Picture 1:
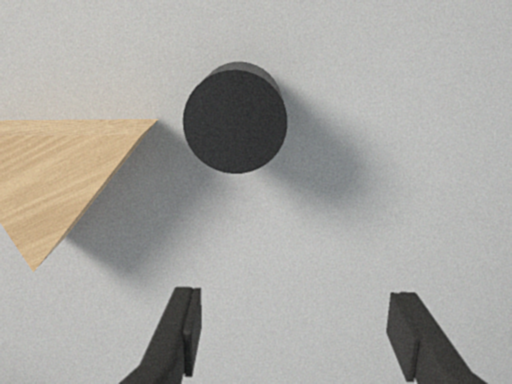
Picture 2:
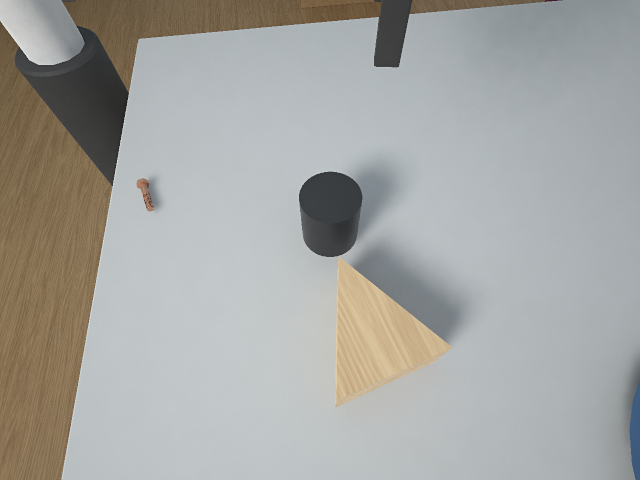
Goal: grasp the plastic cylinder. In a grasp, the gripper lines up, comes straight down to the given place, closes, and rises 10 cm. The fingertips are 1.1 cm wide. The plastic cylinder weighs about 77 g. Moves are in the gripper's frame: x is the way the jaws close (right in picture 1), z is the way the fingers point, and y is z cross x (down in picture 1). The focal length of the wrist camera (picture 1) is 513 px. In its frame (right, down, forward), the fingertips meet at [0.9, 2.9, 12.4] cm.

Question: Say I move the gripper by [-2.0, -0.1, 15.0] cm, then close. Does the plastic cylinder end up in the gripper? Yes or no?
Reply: No

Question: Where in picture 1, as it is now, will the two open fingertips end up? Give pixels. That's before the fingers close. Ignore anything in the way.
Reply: [193, 154] and [280, 156]

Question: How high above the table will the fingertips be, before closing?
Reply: 1.4 cm

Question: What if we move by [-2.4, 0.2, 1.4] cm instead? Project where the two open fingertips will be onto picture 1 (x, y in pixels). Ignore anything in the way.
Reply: [120, 284] and [287, 288]

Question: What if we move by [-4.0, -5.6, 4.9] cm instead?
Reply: [82, 54] and [233, 58]

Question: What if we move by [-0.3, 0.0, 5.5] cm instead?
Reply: [210, 224] and [340, 227]

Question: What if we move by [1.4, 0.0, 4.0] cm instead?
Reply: [259, 242] and [401, 246]
